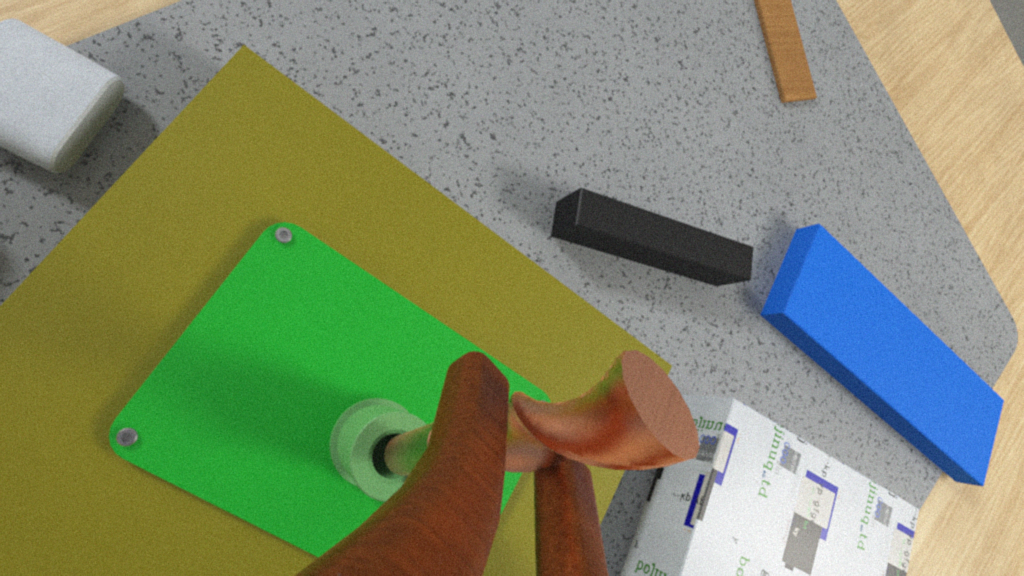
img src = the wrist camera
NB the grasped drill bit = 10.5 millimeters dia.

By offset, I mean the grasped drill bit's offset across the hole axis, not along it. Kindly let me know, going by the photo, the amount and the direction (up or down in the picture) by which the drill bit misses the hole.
Up, 1.0 mm
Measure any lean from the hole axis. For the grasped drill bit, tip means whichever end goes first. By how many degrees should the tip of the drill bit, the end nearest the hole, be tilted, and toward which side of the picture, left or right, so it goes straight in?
2° to the left
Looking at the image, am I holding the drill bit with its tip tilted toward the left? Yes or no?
No
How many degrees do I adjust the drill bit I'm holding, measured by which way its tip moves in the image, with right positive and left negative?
-2°
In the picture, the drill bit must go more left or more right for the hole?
More left
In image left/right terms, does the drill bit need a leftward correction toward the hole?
Yes
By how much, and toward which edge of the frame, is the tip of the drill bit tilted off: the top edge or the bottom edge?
10° toward the bottom edge
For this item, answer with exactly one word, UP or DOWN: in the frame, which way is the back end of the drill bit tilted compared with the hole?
UP
